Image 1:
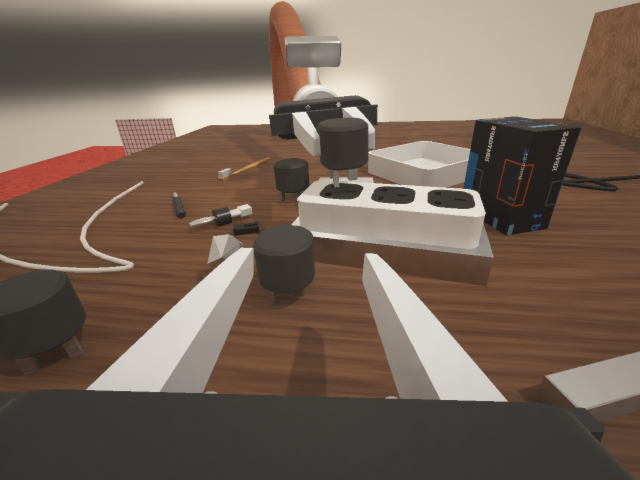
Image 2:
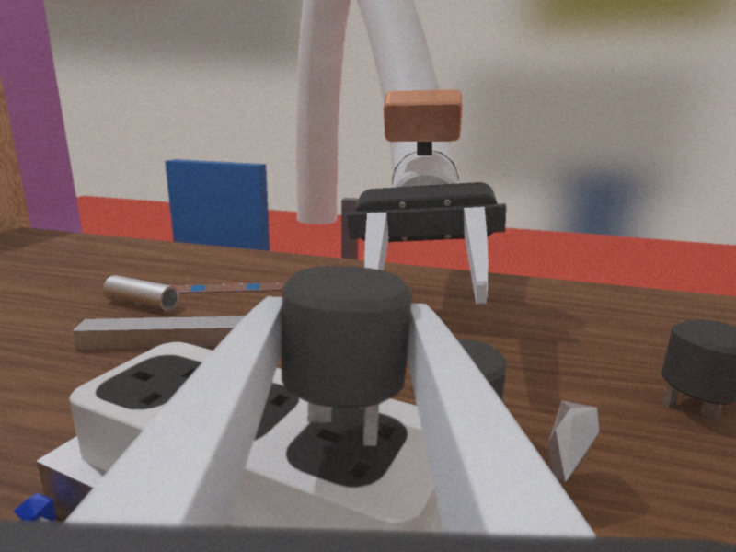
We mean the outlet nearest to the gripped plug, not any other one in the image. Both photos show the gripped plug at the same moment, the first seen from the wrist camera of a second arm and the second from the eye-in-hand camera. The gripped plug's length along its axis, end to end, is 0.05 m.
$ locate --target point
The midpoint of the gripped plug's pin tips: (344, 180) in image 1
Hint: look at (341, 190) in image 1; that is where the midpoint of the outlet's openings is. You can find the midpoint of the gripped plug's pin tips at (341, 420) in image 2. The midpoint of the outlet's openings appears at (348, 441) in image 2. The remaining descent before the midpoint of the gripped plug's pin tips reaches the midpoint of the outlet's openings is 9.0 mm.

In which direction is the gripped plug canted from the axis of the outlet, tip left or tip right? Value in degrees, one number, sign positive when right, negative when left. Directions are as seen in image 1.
2
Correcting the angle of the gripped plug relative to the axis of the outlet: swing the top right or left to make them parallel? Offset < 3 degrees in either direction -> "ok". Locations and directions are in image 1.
ok
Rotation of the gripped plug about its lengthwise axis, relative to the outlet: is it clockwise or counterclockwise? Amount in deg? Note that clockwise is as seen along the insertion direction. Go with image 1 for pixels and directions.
counterclockwise, 26 degrees
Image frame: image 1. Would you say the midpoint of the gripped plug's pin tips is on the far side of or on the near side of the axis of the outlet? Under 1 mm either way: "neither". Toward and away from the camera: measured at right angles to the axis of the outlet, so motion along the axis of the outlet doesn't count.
far side
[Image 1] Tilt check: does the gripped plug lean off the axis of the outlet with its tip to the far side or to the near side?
far side
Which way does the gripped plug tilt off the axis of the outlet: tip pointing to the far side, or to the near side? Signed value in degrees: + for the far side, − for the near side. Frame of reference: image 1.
3
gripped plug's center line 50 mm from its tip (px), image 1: (342, 122)
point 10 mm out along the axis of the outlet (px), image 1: (341, 180)
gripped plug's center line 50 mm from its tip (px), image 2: (347, 282)
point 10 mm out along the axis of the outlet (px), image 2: (349, 416)
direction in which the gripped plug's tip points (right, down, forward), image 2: [-0.06, 0.96, 0.28]
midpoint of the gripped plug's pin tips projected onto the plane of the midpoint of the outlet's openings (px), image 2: (341, 442)
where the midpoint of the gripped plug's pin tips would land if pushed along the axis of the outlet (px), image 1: (344, 190)
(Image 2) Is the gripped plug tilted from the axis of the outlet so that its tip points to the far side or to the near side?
near side
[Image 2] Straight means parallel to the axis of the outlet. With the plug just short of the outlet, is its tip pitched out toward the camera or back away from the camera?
Out toward the camera
